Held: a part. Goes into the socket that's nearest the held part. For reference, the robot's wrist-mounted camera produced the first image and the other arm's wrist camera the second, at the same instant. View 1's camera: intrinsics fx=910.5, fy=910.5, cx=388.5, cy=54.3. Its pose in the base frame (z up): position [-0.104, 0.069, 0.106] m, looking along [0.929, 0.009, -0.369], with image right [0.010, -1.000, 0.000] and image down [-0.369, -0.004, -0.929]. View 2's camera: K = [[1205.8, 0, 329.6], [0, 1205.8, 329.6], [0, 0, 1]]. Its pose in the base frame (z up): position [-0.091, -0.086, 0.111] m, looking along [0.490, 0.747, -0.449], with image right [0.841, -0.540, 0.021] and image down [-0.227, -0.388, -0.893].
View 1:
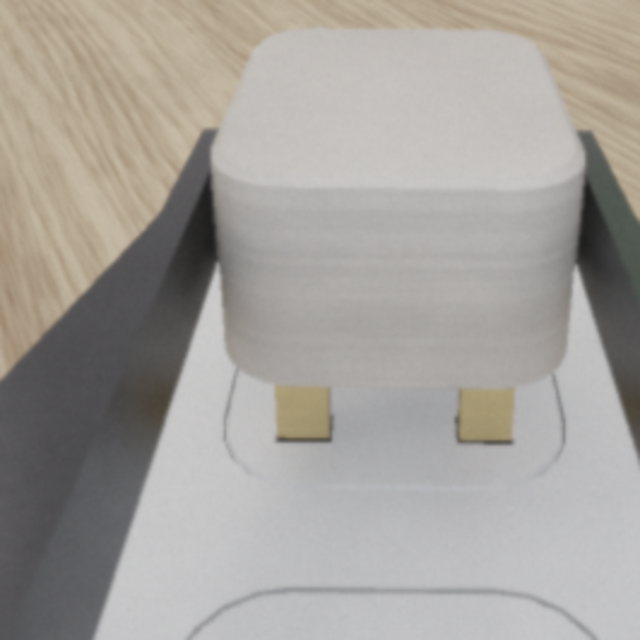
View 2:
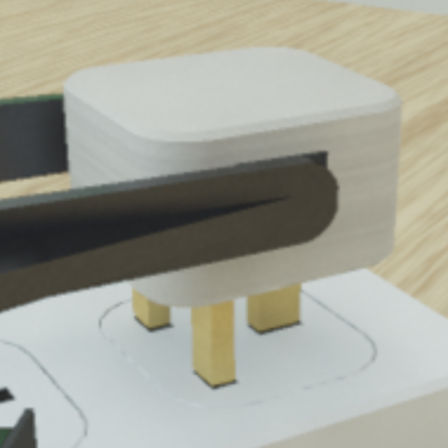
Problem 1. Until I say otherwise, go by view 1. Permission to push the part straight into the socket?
Yes. It's lined up and straight, so guide it straight in.
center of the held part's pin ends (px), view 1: (394, 375)
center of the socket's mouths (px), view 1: (394, 375)
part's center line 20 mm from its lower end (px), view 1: (396, 246)
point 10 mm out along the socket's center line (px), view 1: (394, 313)
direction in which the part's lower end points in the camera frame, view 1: [-0.01, 0.93, 0.36]
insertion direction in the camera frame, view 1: [0.00, 0.93, 0.37]
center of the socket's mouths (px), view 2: (235, 334)
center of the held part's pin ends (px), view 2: (234, 333)
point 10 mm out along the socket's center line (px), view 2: (234, 278)
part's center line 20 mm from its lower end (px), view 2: (233, 219)
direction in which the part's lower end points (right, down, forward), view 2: [-0.03, 0.89, 0.45]
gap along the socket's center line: 0 mm
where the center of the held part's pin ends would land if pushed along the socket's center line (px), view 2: (234, 335)
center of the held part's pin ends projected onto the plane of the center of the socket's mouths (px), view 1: (394, 377)

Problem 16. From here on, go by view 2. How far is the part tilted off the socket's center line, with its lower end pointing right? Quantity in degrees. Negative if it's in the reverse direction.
0
